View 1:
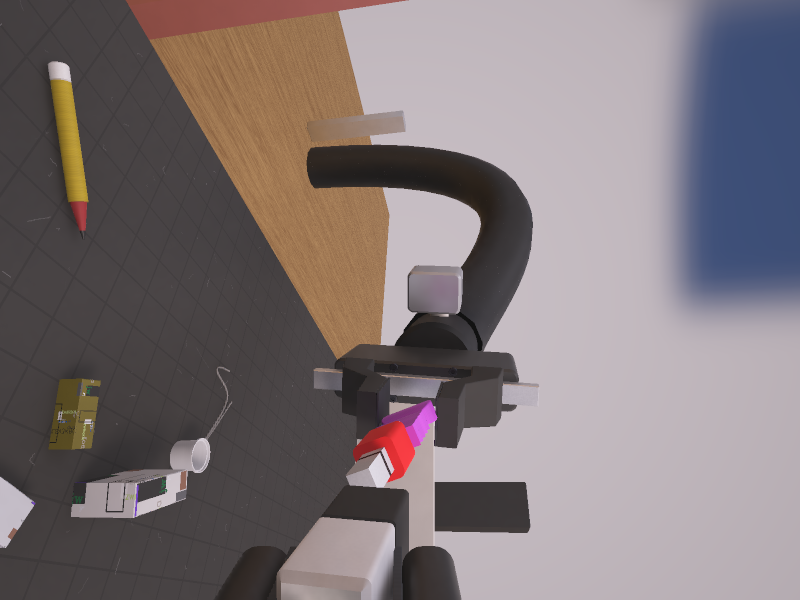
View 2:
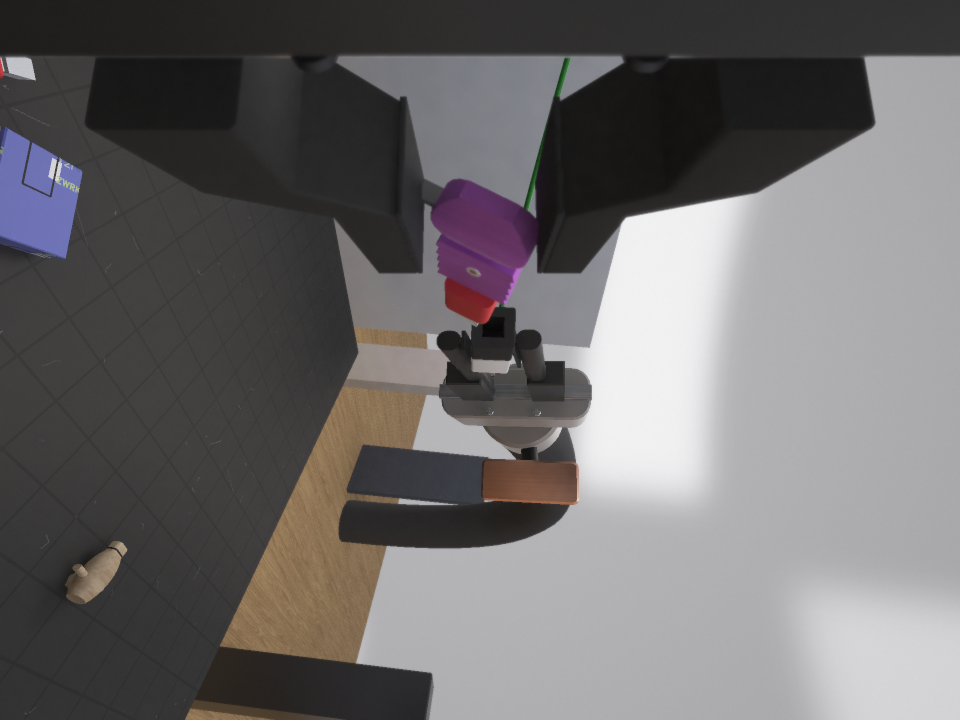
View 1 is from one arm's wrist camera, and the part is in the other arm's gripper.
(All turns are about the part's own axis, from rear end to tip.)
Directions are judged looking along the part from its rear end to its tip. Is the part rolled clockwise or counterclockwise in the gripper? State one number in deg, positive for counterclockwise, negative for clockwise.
-26
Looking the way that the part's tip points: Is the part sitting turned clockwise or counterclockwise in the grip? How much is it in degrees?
clockwise, 26 deg
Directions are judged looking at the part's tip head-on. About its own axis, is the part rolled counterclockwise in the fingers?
yes
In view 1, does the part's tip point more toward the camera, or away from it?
toward
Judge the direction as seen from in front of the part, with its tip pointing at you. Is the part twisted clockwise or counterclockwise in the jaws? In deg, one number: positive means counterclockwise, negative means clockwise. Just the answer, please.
26
